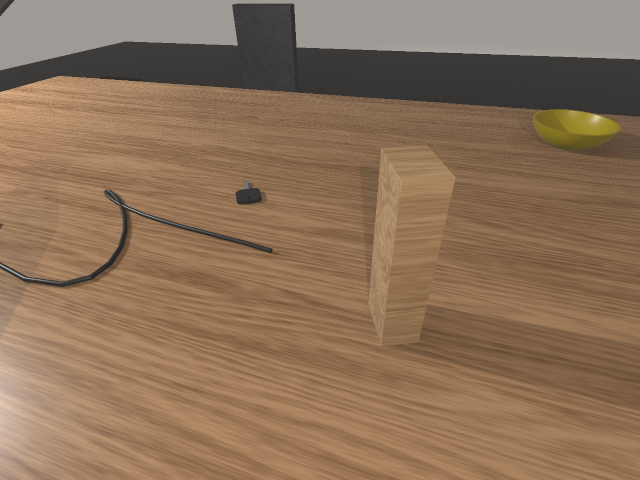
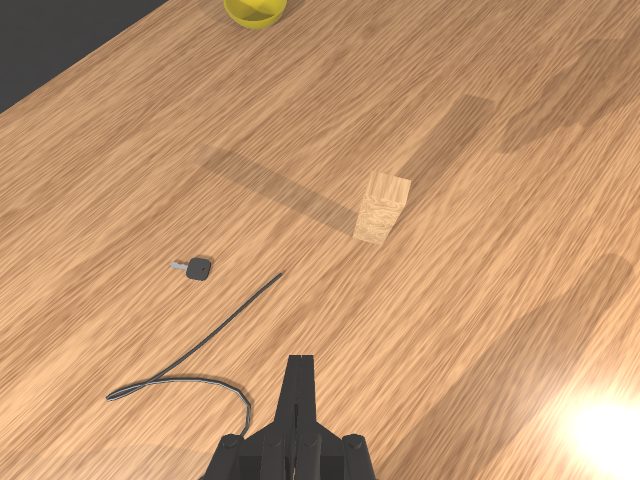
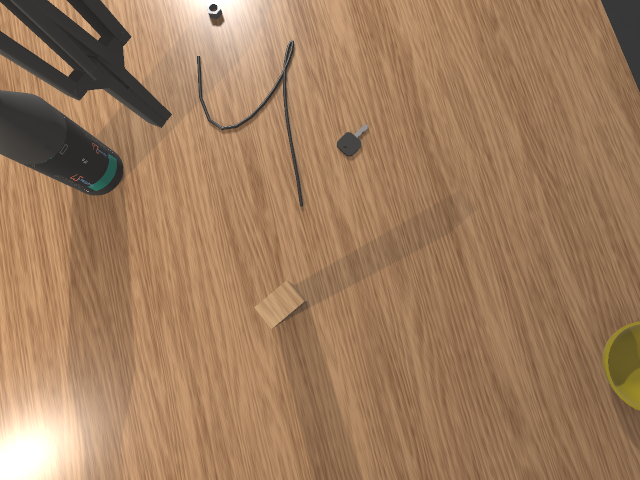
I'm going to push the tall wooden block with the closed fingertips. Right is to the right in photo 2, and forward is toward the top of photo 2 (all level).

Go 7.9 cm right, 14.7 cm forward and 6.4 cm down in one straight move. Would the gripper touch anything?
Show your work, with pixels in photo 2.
Path of the gripper's tip: (301, 374) to (404, 178)
Height above the table: 17.1 cm to 10.7 cm
After 15.9 cm, a finger hits the tall wooden block at (403, 203).
Answer: Yes.
